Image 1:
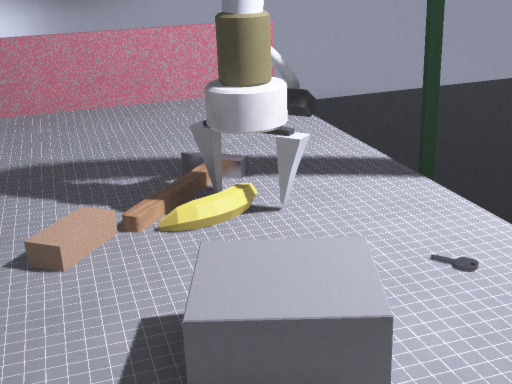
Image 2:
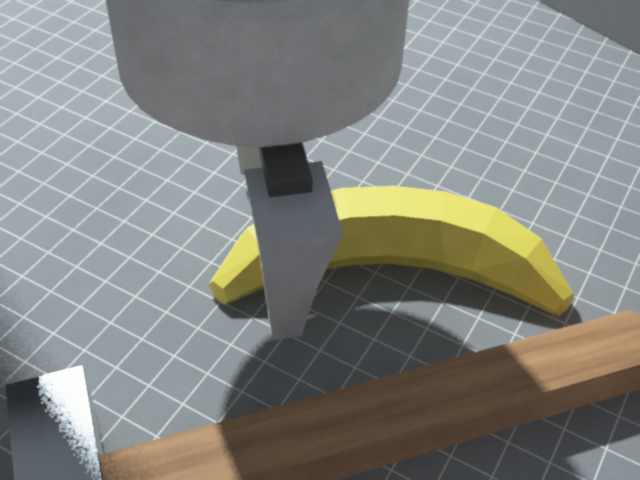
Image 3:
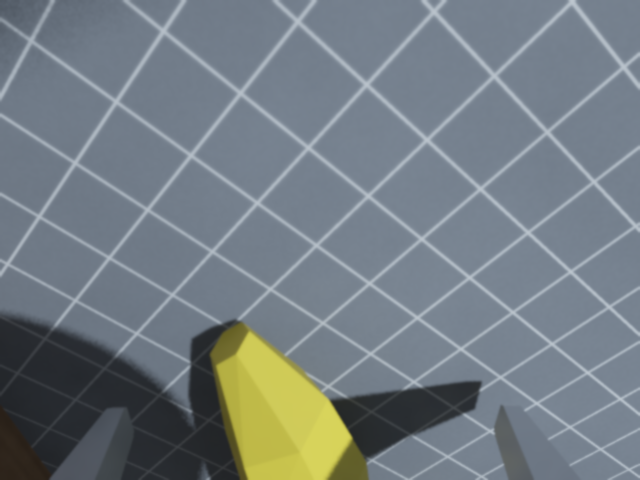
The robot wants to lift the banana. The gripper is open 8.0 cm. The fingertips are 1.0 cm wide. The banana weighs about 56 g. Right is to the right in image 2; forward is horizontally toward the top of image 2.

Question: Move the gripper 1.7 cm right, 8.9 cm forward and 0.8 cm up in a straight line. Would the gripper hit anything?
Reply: Yes.
